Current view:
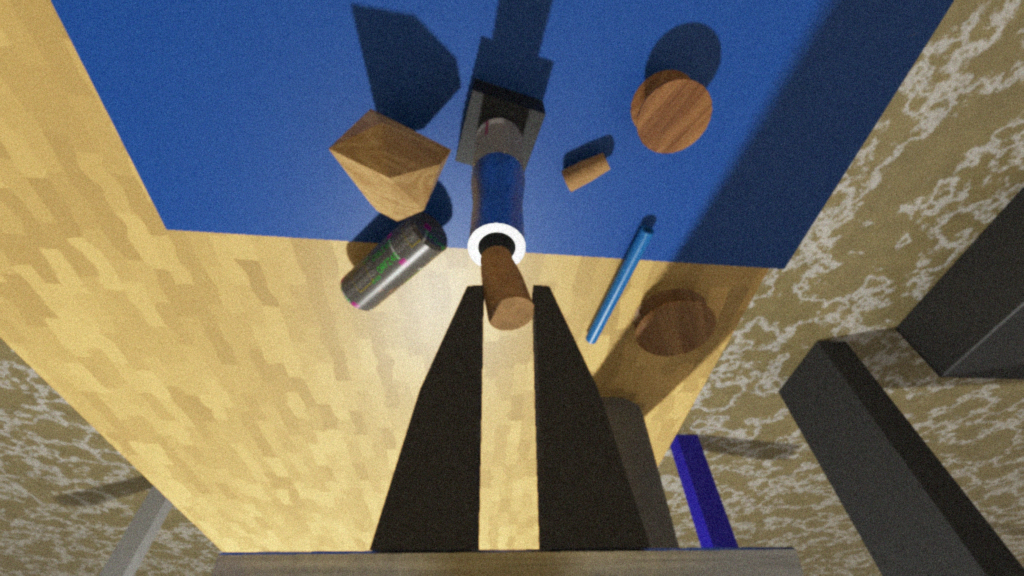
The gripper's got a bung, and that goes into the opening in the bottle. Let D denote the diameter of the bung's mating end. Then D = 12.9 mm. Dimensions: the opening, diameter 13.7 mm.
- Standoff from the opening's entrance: 12.8 mm
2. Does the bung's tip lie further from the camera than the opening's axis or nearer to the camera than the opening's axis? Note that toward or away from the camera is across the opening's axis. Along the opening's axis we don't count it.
Nearer
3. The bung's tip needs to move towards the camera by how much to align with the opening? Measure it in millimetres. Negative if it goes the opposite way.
-5.0
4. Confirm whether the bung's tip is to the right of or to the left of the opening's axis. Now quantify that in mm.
0.4 mm left
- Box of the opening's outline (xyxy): [477, 231, 516, 263]
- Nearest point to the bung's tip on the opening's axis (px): (496, 270)
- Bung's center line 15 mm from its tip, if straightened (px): (494, 288)
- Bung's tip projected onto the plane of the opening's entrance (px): (496, 236)
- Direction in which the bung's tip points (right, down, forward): [-0.20, -0.68, 0.70]
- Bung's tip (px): (495, 258)
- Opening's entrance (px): (496, 247)
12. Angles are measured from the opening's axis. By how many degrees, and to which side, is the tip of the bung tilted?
11° to the left
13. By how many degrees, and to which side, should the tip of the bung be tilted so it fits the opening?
11° to the right
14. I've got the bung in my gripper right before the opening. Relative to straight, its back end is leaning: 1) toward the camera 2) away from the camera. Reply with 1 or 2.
2
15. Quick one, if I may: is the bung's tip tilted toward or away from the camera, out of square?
Toward
